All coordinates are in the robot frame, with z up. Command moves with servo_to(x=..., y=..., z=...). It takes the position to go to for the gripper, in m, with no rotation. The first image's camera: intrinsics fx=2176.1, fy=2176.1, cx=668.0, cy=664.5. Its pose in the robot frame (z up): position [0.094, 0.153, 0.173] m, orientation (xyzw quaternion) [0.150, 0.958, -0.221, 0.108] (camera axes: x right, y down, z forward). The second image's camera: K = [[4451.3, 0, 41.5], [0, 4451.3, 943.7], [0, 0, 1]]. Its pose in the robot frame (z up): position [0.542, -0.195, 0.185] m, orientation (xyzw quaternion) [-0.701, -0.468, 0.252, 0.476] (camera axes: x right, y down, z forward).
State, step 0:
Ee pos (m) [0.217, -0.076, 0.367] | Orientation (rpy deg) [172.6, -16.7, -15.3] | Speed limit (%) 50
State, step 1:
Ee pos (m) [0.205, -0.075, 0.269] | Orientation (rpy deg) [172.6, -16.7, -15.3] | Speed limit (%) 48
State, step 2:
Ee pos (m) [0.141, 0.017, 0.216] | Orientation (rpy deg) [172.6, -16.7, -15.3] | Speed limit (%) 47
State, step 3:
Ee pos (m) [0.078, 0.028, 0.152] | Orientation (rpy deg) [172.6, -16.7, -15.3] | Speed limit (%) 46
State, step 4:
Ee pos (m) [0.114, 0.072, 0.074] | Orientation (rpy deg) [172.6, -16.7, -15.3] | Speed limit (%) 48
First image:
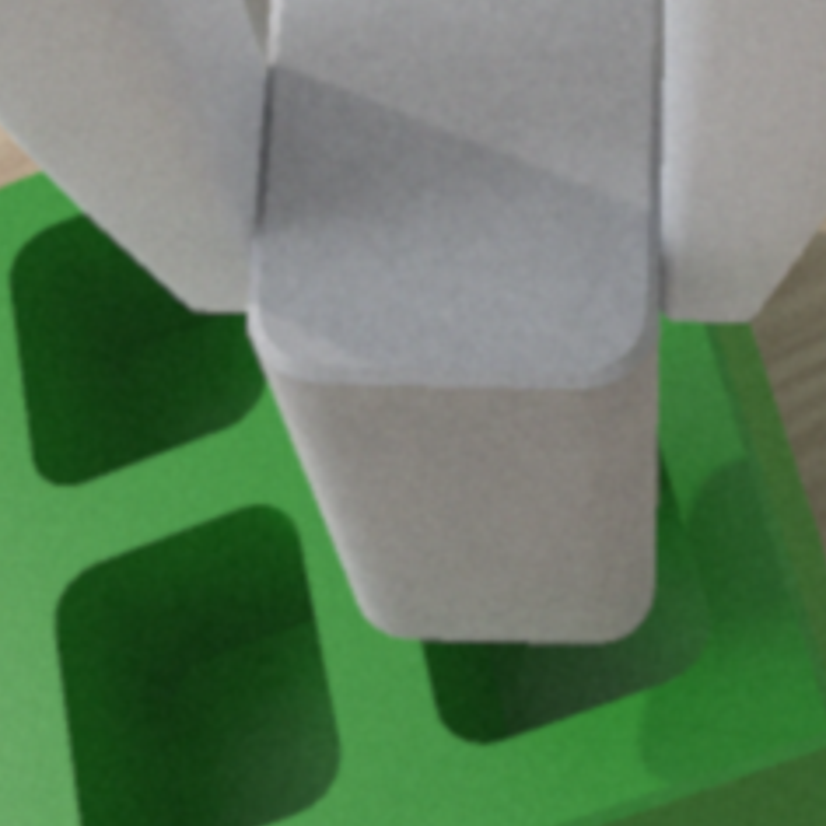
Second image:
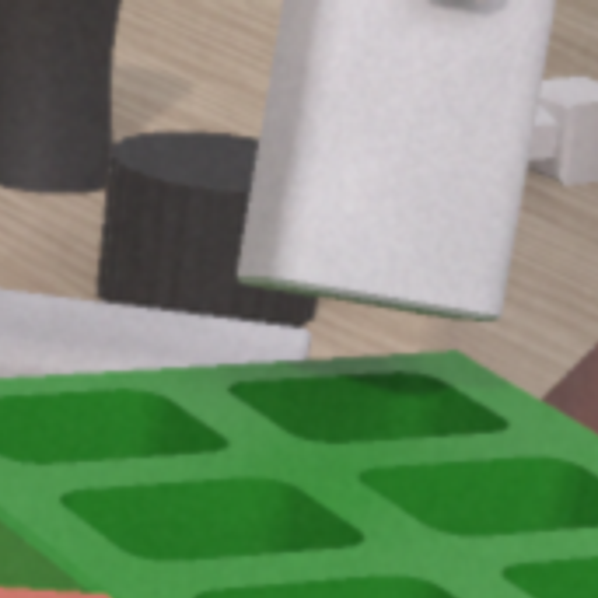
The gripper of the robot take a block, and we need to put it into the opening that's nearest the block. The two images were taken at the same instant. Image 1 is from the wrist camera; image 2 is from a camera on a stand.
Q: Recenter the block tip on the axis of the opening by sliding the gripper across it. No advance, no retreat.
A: servo_to(x=0.116, y=0.073, z=0.074)
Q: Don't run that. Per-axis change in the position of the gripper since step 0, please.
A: [-0.103, 0.148, -0.293]
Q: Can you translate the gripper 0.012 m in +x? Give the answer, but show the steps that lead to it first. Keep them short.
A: Now at [0.114, 0.072, 0.074]
Move by [0.012, 0.000, 0.000]
x: 0.114 + 0.012 = 0.126
y: 0.072 + 0.000 = 0.072
z: 0.074 + 0.000 = 0.074
Answer: servo_to(x=0.126, y=0.072, z=0.074)
